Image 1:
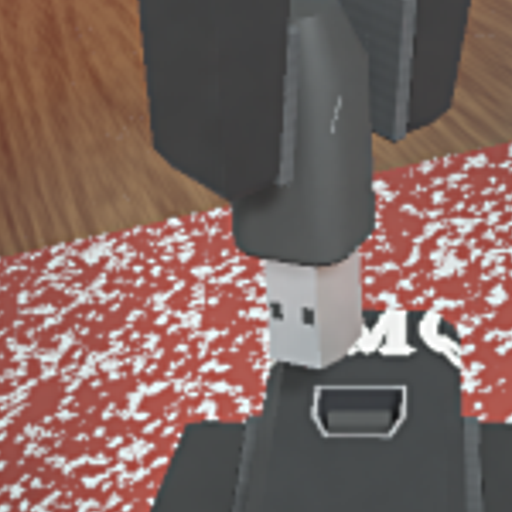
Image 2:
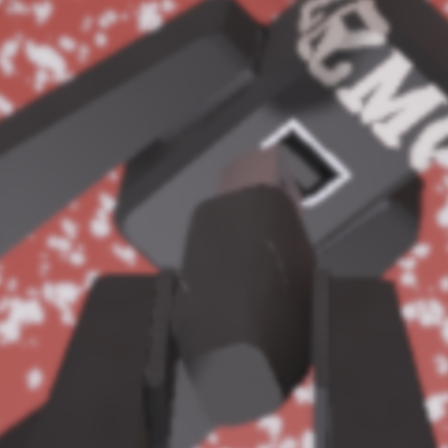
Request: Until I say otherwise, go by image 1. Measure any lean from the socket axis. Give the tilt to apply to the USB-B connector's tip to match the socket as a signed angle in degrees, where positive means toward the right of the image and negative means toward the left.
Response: -2.1°
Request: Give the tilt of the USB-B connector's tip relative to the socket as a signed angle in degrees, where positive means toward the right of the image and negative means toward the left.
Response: +2.1°
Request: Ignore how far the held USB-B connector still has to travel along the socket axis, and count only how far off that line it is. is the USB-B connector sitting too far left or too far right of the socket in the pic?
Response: too far left
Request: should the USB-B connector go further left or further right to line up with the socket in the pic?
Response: further right
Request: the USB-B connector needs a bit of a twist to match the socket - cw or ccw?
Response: ccw
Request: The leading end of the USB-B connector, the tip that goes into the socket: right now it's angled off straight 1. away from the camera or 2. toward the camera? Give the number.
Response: 2
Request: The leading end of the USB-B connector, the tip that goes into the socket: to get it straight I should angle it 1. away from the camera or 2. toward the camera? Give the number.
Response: 1
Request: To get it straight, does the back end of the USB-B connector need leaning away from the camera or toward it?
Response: Toward the camera
